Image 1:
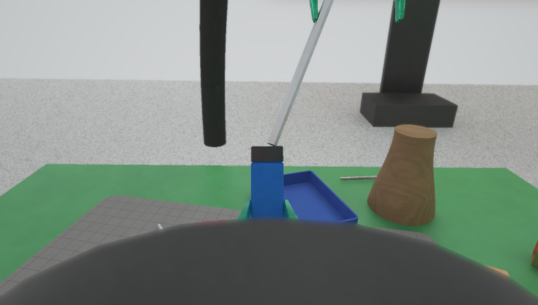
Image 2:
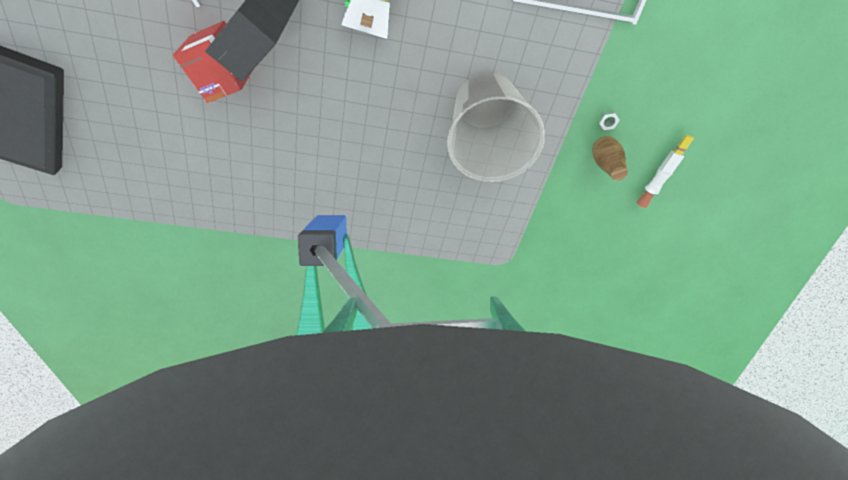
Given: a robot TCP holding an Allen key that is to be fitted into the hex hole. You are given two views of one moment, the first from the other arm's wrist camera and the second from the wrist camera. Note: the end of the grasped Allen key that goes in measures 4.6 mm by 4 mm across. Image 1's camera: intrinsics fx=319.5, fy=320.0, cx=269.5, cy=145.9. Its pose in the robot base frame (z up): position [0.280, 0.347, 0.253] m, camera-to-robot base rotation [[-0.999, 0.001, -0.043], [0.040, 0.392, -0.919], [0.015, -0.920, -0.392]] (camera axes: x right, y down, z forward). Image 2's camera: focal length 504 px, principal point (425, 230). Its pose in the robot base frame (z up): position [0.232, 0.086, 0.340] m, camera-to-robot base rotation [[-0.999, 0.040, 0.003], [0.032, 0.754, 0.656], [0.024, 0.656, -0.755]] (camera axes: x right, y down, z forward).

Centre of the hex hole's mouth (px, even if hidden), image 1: (267, 147)
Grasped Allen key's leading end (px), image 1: (271, 145)
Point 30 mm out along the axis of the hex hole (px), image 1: (266, 79)
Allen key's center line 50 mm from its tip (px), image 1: (311, 43)
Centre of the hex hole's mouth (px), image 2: (315, 250)
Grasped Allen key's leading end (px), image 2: (320, 250)
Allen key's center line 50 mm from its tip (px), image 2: (352, 290)
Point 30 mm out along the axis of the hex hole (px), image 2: (297, 275)
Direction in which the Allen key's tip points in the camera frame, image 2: [-0.38, -0.19, 0.91]
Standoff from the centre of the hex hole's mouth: 0.9 mm
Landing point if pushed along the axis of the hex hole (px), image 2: (320, 250)
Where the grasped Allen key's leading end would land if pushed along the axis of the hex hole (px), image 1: (271, 147)
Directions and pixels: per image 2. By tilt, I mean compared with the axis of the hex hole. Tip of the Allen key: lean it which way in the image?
Right
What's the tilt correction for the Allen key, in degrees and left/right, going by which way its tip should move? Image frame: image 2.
22° right
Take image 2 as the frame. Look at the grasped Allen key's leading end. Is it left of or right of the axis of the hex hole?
Right
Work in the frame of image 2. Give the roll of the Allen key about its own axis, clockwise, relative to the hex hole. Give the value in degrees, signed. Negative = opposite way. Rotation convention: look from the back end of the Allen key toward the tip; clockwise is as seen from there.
6
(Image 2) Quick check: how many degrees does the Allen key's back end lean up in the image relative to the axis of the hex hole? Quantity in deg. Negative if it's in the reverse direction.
1
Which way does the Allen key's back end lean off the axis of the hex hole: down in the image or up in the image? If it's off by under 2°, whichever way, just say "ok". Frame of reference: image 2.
ok
